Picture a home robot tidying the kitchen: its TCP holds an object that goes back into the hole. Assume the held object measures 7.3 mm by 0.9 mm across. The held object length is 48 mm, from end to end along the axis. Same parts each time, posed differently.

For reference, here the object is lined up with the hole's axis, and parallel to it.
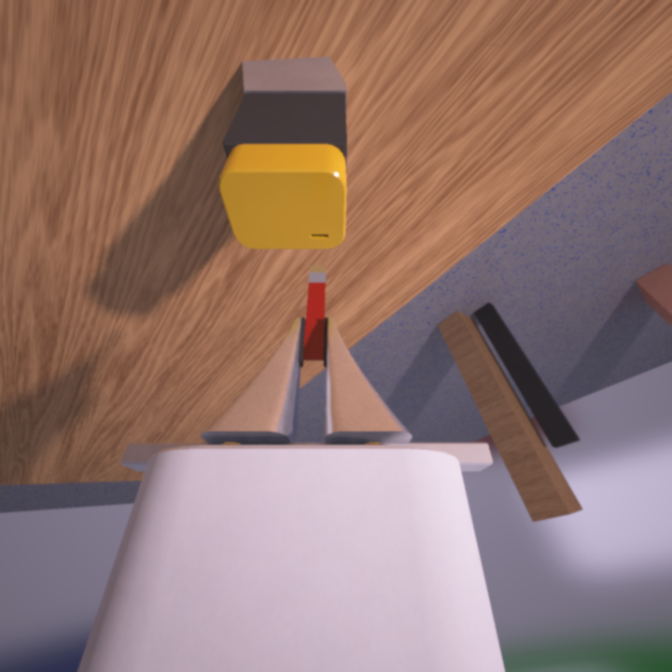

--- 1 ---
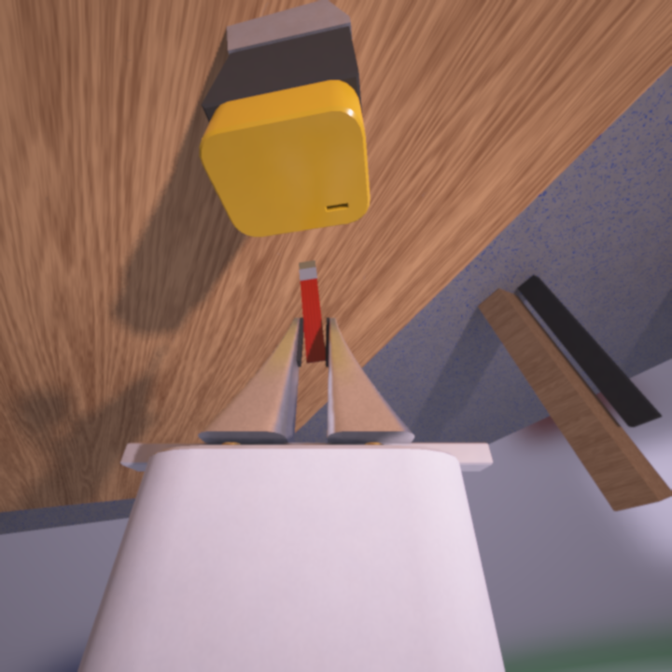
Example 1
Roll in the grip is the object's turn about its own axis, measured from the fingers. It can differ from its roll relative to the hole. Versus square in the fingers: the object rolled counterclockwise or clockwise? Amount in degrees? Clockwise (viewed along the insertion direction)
Counterclockwise, 5 degrees
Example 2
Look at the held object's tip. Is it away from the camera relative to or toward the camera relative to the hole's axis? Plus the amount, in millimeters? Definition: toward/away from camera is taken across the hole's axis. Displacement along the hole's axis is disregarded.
Away, 24.9 mm
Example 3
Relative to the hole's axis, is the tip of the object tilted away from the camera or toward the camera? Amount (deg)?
Toward, 5 degrees
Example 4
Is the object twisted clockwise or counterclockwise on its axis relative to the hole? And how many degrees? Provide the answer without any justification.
Clockwise, 4 degrees
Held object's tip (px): [306, 262]
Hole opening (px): [337, 207]

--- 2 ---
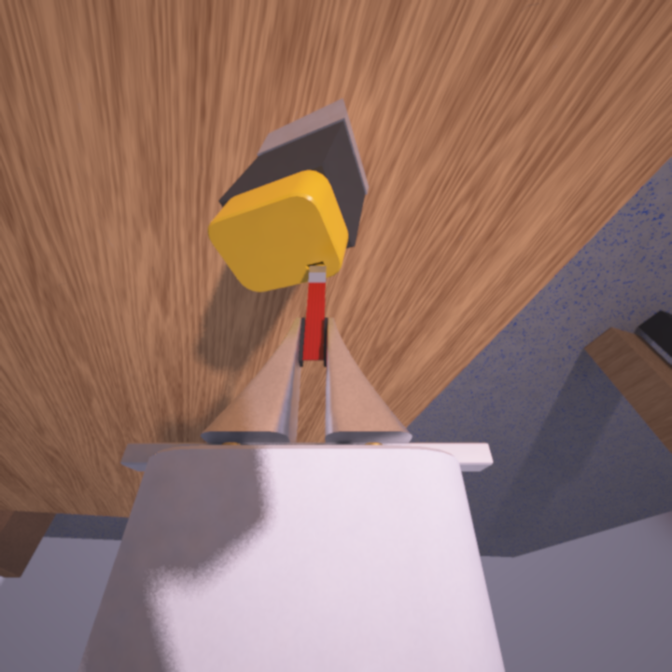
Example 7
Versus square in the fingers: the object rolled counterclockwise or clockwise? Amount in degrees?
0 degrees
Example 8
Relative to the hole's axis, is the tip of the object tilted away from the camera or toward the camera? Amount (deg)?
Toward, 4 degrees
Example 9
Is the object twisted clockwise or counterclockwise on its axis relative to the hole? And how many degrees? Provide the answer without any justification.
Clockwise, 21 degrees
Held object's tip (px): [317, 266]
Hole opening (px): [315, 265]
